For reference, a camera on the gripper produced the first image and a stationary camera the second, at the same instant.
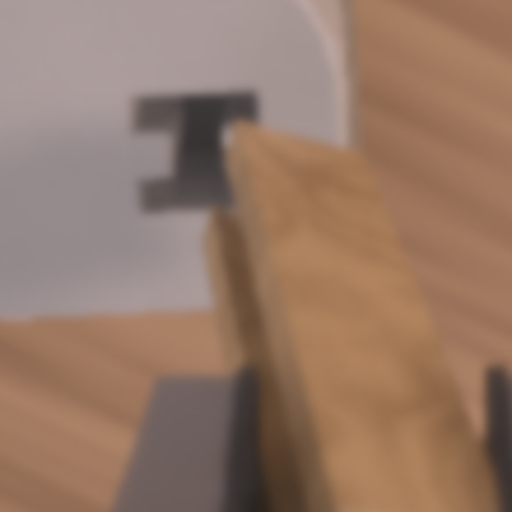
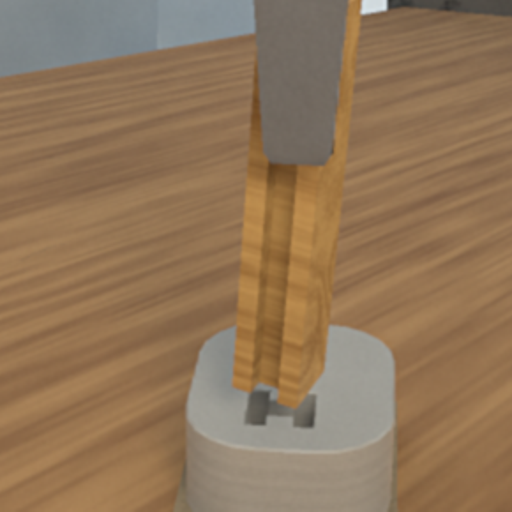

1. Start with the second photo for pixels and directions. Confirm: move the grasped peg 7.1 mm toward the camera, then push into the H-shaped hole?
Not yet. That move goes the wrong way. Swing the grasped peg's rear end 3 deg left and 8 deg away from the camera, pivoting on its leading end. Twist it 20 deg counterclockwise, as seen from its rear end. Shift the grasped peg 7.1 mm away from the camera. Then push it straight in.
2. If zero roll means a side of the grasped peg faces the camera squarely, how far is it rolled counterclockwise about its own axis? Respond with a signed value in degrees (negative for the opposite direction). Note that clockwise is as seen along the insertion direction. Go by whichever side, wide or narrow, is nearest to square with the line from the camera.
-22
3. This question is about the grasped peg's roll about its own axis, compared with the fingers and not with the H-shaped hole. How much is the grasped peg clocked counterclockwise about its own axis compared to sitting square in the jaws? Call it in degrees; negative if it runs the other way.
-17
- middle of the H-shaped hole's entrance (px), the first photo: [197, 154]
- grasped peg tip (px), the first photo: [280, 194]
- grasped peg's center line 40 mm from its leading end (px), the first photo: [347, 424]
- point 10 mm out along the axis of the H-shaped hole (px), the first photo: [188, 206]
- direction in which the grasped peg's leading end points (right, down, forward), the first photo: [-0.11, -0.45, 0.89]
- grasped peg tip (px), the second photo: [278, 380]
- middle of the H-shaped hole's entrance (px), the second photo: [281, 408]
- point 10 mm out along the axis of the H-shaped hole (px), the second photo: [282, 349]
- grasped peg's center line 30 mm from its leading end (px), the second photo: [293, 205]
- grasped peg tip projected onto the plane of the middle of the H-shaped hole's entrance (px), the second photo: [277, 432]
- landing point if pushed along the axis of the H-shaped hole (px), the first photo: [284, 150]
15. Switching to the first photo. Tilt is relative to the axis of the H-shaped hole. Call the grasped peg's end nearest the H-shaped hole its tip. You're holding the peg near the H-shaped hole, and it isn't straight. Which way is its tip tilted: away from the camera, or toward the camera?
away
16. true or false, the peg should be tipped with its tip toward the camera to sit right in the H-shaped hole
true
